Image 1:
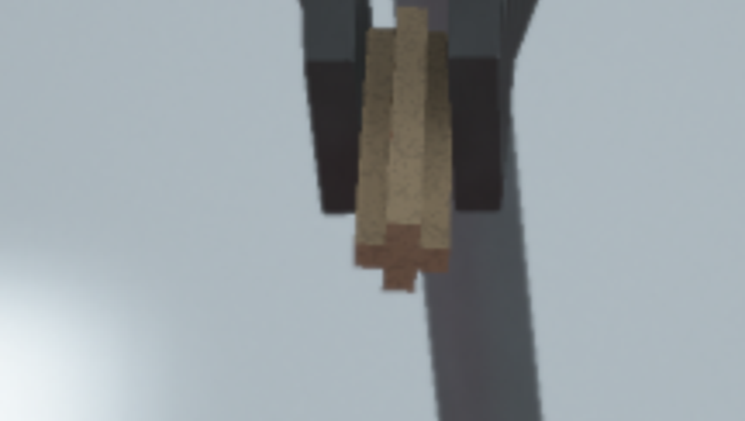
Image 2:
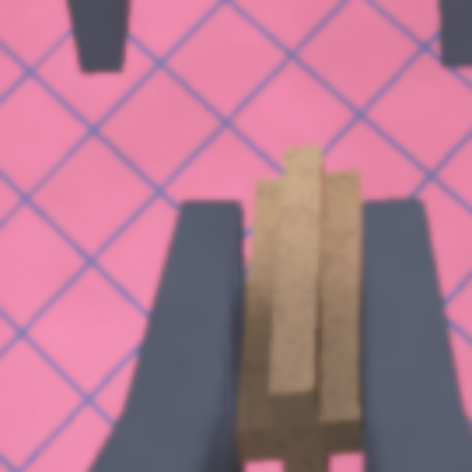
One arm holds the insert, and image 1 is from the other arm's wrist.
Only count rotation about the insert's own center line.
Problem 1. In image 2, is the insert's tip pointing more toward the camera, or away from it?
away
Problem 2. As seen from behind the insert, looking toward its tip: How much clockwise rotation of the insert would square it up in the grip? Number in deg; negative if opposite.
7
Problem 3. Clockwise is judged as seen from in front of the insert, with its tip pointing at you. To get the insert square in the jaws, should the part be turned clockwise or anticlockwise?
anticlockwise
